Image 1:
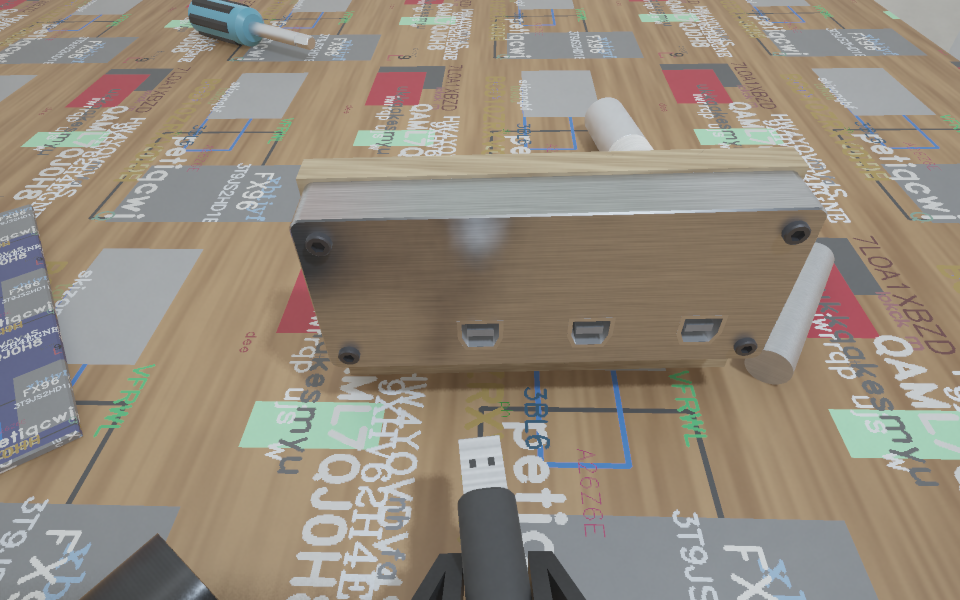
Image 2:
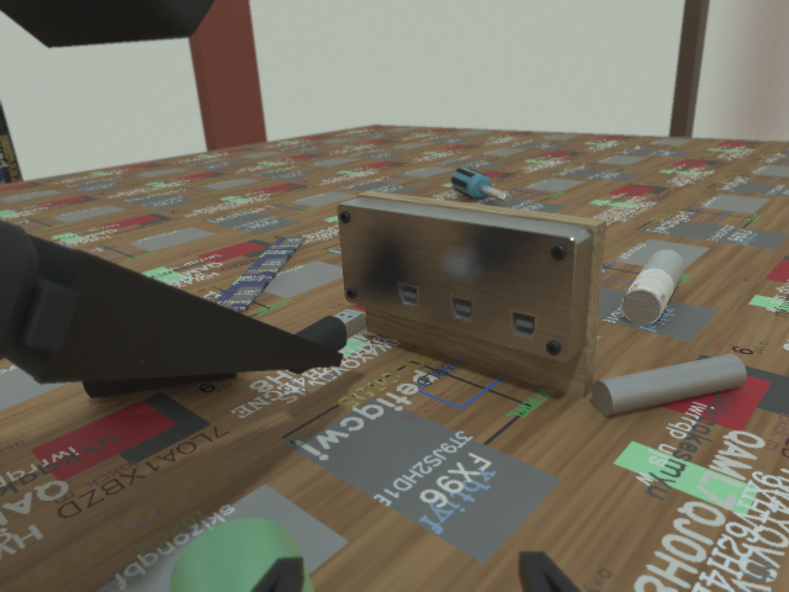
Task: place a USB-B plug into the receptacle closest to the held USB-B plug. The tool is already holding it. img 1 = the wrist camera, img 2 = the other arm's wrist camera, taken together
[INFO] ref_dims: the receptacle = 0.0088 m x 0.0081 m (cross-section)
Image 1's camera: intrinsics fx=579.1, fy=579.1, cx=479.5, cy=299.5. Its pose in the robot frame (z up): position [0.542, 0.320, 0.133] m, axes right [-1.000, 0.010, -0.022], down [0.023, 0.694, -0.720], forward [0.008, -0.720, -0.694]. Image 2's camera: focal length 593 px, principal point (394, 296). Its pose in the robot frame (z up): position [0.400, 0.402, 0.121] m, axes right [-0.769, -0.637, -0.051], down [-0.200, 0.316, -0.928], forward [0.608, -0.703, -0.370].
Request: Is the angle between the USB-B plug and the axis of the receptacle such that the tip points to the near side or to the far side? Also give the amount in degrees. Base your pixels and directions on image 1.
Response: 0 deg
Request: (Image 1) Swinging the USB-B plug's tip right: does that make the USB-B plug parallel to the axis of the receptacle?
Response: yes
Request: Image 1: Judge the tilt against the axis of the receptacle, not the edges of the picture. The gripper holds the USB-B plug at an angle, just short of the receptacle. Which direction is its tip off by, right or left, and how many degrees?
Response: Left, 6 degrees
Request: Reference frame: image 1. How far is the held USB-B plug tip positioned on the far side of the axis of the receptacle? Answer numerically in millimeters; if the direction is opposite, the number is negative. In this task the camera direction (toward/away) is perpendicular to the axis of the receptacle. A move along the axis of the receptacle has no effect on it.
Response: -0.7
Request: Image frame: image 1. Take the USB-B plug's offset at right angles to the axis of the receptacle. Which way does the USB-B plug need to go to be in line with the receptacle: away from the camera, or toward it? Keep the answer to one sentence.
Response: It needs to go away from the camera.
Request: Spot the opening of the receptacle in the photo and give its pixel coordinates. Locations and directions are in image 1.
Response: (480, 335)
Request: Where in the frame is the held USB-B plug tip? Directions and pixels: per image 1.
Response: (479, 446)
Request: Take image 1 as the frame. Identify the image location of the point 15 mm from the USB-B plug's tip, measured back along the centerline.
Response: (488, 518)
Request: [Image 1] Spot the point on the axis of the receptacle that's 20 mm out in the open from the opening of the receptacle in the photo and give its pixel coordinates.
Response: (481, 404)
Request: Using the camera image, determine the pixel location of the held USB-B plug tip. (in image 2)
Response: (356, 319)
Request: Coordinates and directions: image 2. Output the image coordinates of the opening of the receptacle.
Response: (408, 295)
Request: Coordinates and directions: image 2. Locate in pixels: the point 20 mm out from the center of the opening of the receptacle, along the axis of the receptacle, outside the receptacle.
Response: (376, 311)
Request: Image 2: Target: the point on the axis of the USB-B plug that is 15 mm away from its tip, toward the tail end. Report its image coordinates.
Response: (330, 334)
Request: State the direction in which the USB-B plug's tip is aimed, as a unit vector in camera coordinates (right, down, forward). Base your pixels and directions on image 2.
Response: [0.56, -0.33, 0.76]
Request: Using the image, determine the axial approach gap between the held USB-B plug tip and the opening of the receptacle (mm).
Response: 30.7
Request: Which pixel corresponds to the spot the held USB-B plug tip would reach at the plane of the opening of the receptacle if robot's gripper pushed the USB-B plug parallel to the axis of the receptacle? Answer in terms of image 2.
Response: (407, 293)
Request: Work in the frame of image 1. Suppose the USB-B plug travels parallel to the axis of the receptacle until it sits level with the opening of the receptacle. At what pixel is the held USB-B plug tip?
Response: (478, 333)
